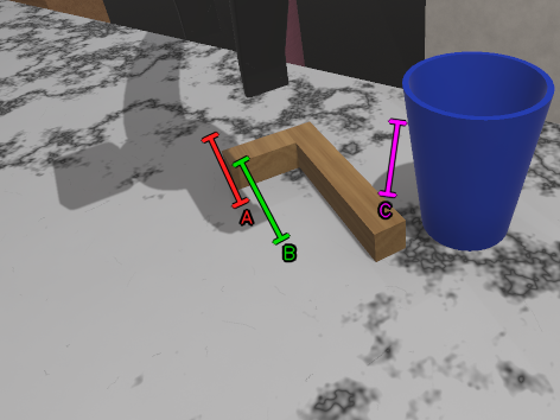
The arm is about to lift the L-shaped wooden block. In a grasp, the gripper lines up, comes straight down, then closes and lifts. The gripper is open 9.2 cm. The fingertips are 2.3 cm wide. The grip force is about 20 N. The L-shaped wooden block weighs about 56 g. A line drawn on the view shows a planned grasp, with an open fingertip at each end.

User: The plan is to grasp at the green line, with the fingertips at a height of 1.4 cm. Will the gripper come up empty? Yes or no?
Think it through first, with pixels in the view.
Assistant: Open fingertips: [241, 161] and [281, 238]
Way in: a finger hits the L-shaped wooden block at [224, 156].
Answer: Yes
